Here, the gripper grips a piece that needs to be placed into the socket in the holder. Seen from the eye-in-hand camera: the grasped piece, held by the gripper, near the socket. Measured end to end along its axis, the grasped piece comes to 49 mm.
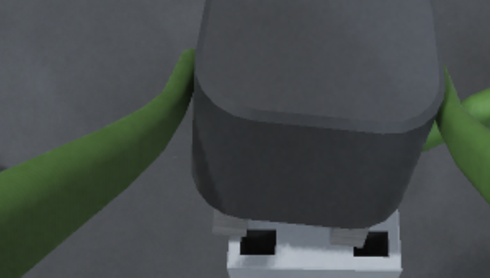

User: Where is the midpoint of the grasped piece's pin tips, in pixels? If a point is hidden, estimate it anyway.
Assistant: (290, 183)
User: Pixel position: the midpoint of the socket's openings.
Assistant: (315, 192)
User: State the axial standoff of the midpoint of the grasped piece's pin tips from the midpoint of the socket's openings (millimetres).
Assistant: 3.9
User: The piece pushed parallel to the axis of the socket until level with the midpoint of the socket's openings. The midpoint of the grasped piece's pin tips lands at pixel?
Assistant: (291, 189)
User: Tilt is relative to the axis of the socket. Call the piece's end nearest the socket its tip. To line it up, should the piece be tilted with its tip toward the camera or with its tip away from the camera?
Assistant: Tilt it 11° with its tip away from the camera.
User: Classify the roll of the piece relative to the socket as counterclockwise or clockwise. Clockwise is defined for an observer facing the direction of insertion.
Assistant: Clockwise
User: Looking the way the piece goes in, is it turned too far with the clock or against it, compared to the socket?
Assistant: With it
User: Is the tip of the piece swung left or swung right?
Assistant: It's swung left.
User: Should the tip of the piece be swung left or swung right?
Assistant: It should be swung right.
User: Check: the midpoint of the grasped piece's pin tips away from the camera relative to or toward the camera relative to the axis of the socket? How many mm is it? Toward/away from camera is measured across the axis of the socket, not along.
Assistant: 0.4 mm away
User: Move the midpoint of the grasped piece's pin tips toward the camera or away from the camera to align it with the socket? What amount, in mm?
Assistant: 0.4 mm toward
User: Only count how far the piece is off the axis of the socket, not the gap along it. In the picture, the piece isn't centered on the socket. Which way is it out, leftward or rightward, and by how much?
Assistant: Leftward, 4.9 mm
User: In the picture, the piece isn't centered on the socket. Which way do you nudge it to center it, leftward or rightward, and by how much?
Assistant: Rightward, 4.9 mm
